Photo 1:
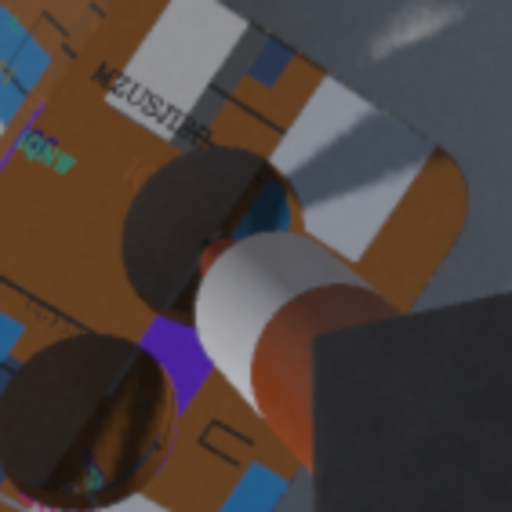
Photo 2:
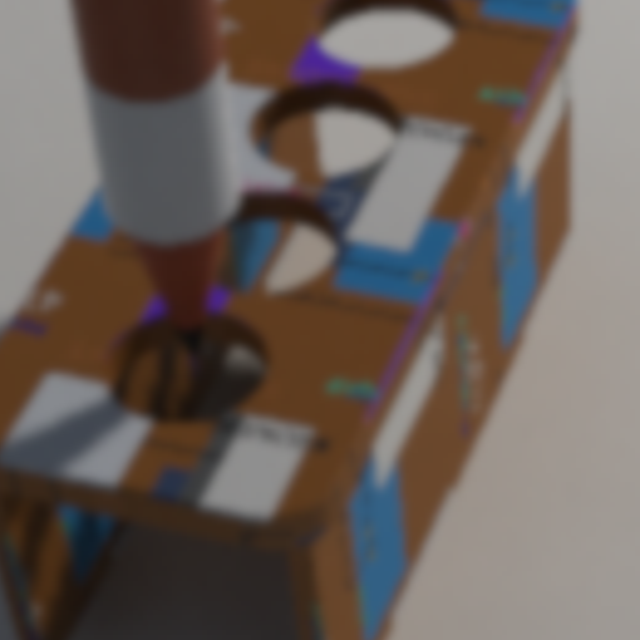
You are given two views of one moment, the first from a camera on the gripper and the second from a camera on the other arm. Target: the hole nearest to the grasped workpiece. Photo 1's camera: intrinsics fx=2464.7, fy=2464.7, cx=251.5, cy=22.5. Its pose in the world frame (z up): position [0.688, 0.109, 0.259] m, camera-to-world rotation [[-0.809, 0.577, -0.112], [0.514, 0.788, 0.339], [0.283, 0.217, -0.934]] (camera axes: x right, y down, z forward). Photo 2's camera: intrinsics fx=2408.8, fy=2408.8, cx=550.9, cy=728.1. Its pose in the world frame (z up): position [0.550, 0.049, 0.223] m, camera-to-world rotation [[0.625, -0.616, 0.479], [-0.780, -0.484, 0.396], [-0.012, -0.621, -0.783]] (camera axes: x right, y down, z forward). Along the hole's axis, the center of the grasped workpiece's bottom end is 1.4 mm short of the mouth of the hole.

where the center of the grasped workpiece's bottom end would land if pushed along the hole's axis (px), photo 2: [194, 361]
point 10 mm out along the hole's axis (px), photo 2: [174, 296]
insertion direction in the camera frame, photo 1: [-0.28, -0.22, 0.93]
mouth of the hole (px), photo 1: [213, 237]
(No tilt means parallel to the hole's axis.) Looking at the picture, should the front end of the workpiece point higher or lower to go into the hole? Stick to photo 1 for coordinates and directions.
higher
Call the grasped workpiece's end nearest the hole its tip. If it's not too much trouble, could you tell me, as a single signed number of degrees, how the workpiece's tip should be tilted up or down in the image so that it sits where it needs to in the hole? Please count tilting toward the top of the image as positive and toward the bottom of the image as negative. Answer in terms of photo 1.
+4°
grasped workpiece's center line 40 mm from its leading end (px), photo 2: [152, 58]
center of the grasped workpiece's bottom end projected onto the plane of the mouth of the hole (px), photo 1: [203, 241]
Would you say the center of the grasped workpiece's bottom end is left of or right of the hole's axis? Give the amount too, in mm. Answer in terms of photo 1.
left, 1 mm
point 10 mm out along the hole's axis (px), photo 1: [242, 270]
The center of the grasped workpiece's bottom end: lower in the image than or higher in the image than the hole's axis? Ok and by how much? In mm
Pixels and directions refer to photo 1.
0 mm
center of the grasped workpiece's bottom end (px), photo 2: [192, 351]
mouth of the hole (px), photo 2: [186, 365]
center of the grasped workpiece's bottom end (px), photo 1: [207, 246]
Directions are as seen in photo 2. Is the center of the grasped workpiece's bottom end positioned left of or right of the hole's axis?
right
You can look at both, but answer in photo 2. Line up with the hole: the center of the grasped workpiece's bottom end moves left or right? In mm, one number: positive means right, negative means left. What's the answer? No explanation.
-1
